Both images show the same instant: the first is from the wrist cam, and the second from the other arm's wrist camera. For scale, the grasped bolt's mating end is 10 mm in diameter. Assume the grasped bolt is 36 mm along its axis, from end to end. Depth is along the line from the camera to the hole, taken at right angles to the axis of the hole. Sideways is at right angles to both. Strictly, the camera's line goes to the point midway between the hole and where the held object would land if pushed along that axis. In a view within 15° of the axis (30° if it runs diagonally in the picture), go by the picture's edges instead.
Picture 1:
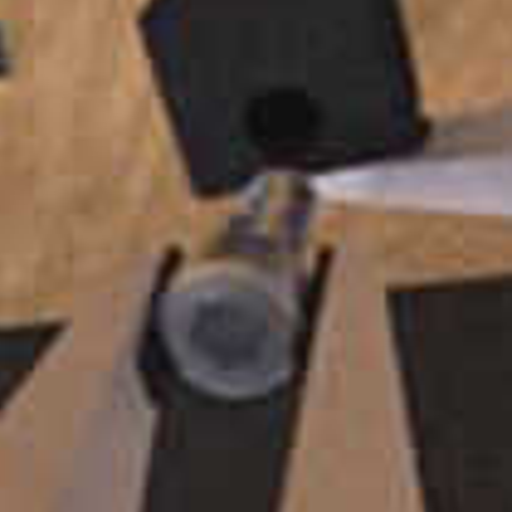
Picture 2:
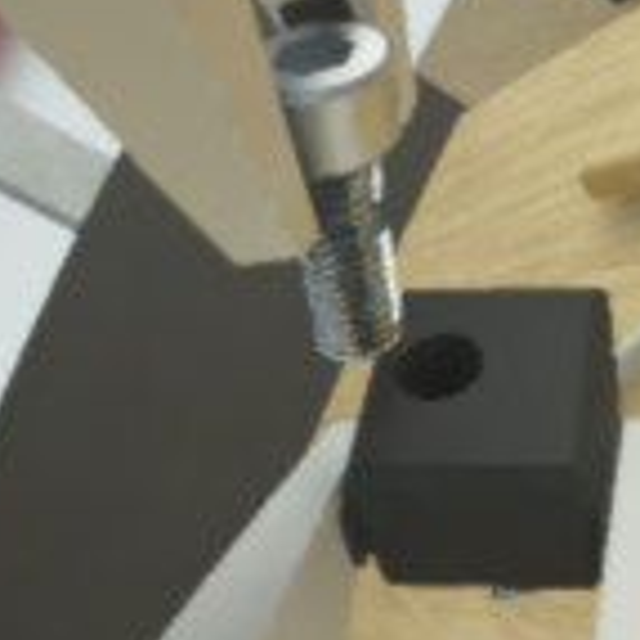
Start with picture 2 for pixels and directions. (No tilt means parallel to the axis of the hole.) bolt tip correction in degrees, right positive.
6
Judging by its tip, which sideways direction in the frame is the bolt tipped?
Left
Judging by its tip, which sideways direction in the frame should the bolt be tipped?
Right
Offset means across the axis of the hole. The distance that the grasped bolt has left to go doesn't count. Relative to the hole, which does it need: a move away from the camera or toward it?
toward
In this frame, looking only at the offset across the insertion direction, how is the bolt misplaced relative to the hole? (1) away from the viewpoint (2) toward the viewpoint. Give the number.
1
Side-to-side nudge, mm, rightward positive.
7.9 mm
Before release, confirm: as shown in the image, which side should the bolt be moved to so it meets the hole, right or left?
Right
